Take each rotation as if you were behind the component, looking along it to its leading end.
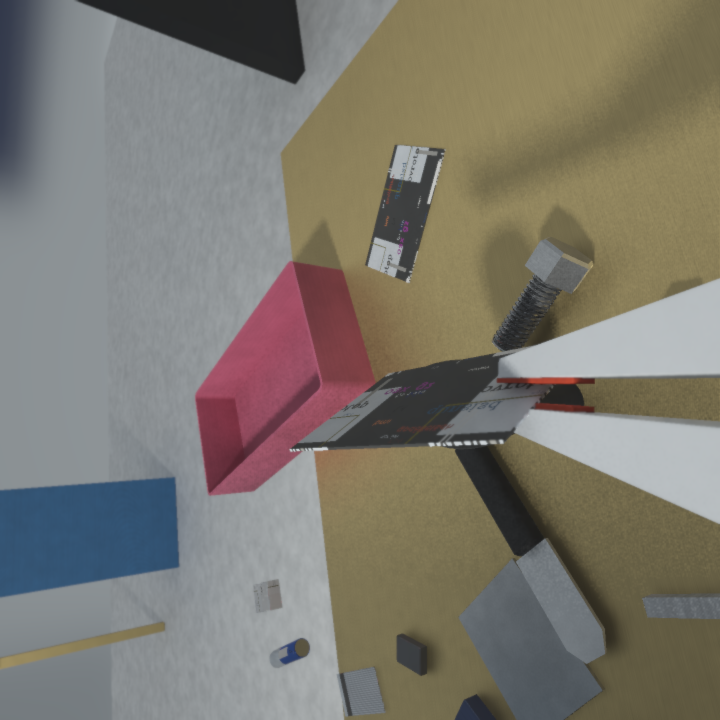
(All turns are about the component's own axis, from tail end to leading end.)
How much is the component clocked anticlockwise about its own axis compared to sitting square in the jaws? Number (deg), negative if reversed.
31
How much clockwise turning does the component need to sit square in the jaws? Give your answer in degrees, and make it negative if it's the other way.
31
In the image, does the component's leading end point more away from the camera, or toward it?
away
